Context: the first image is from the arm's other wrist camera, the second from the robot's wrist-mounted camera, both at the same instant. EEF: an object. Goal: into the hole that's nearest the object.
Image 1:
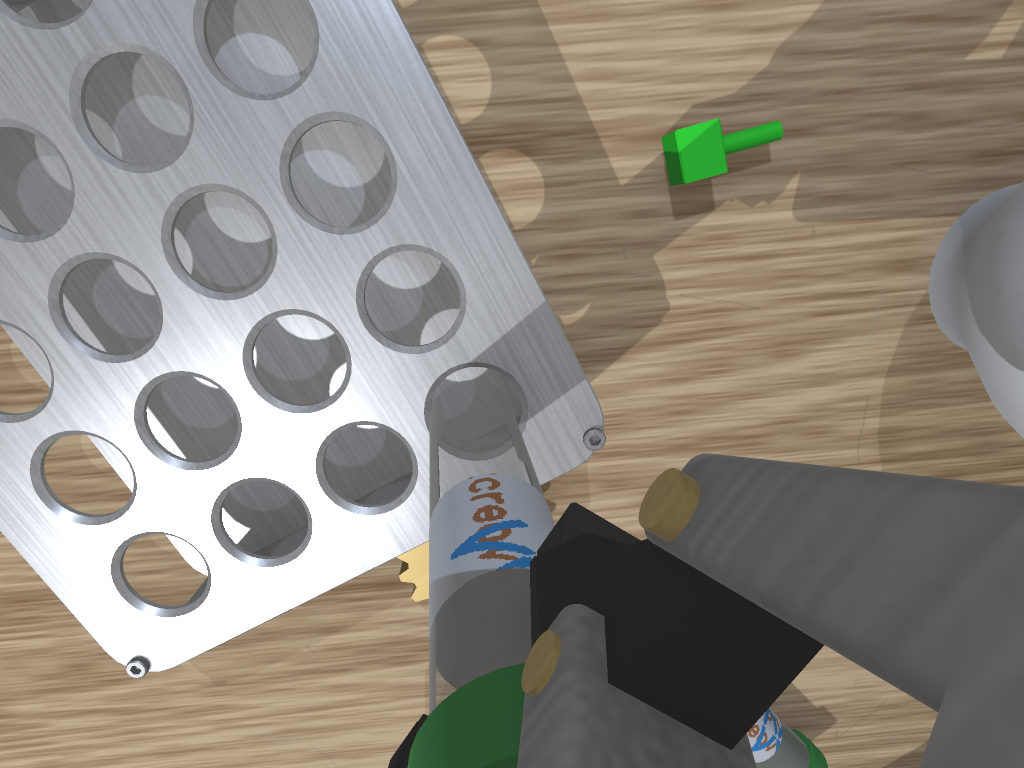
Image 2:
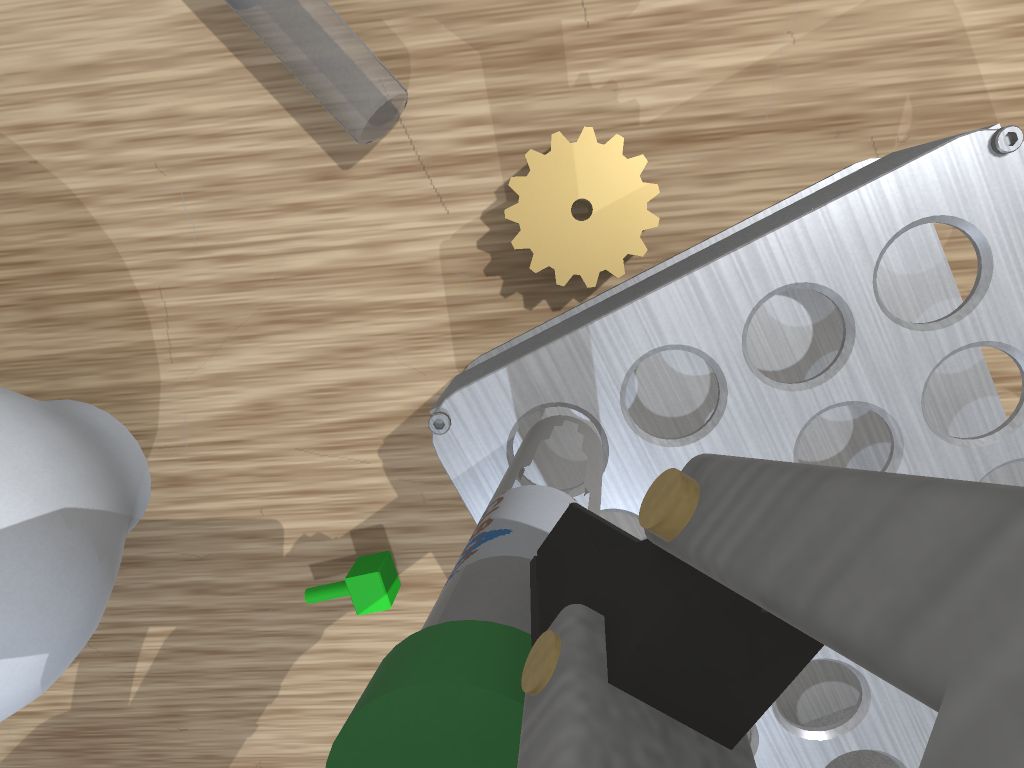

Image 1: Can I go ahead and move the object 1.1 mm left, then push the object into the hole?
Not yet. That move goes the wrong way. Tilt the object's back end 6° left, pivoting on its tip. Shift the object 1.1 mm right. Then slide it straight in.
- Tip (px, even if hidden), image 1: [471, 417]
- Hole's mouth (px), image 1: [476, 412]
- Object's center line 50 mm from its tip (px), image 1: [490, 524]
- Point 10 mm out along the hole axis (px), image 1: [475, 426]
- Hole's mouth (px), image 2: [557, 451]
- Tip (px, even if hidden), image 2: [562, 454]
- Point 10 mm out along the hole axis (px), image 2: [557, 465]
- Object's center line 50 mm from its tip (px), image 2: [538, 539]
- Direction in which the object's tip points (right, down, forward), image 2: [0.16, -0.18, 0.97]
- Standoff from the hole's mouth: 2.8 mm
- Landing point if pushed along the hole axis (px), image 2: [561, 450]
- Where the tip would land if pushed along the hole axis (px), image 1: [471, 414]
